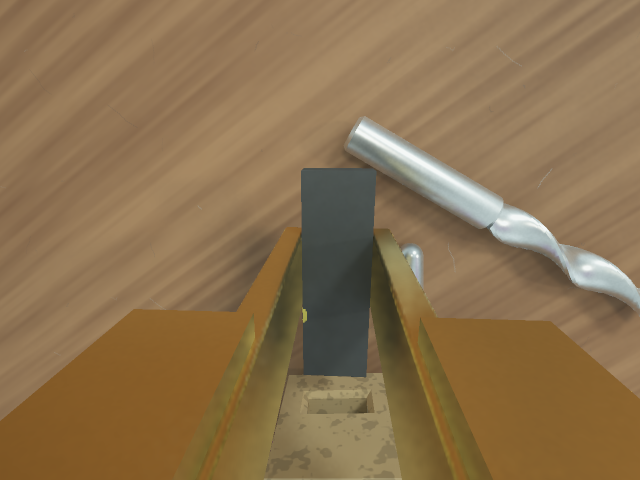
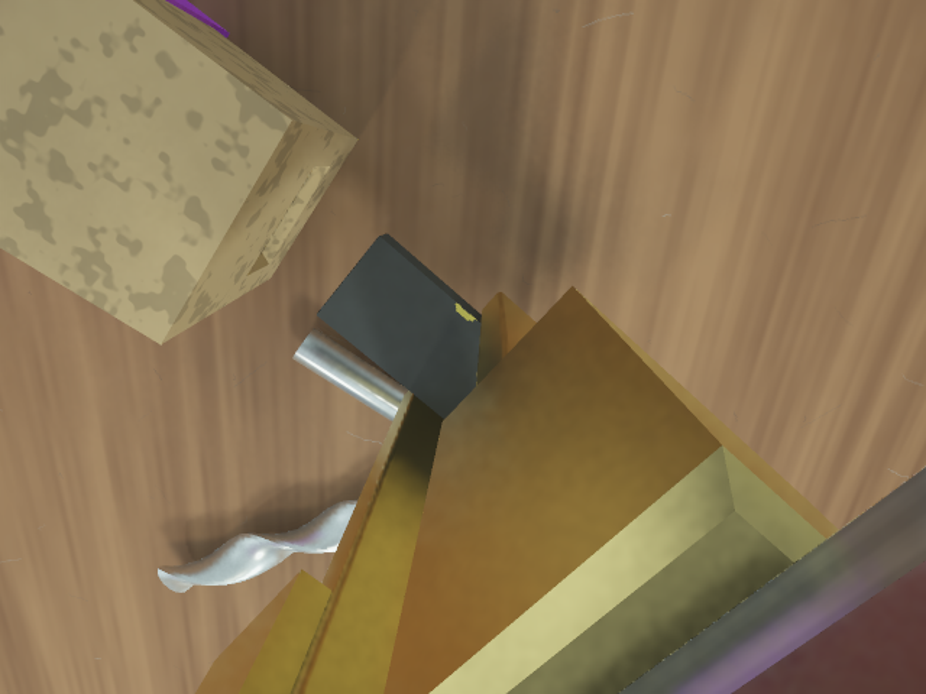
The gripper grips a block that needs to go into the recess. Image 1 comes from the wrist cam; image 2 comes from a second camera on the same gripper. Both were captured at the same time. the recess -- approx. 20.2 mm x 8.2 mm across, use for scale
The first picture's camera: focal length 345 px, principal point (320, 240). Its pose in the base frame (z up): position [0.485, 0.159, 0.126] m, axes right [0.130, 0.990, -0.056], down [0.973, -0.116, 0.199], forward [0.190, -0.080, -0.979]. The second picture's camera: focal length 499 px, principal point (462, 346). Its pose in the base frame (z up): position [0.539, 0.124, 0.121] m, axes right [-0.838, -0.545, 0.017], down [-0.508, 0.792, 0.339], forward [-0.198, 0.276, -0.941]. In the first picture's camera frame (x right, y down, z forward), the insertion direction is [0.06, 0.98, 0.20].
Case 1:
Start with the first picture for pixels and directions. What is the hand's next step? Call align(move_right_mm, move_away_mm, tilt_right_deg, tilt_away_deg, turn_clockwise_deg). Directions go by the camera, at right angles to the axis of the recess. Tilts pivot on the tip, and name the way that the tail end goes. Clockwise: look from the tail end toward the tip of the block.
align(0.1, 5.1, -4, 5, 0)
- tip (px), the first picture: (334, 368)
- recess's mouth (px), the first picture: (337, 401)
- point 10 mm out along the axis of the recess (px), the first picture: (335, 374)
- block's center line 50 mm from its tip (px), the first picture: (337, 212)
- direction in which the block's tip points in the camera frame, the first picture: [0.00, 0.96, 0.29]
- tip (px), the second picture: (351, 273)
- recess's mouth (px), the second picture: (289, 219)
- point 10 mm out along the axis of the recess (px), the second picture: (334, 251)
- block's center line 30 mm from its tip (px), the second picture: (471, 374)
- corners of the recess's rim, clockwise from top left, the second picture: (311, 175), (322, 174), (270, 258), (255, 266)
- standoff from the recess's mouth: 15.3 mm
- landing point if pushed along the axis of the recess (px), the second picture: (280, 223)
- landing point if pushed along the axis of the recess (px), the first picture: (337, 411)
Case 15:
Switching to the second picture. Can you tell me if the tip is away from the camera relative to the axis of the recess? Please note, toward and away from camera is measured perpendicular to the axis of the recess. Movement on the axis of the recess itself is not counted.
no
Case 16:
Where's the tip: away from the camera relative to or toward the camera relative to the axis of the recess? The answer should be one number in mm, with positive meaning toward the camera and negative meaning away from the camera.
4.9
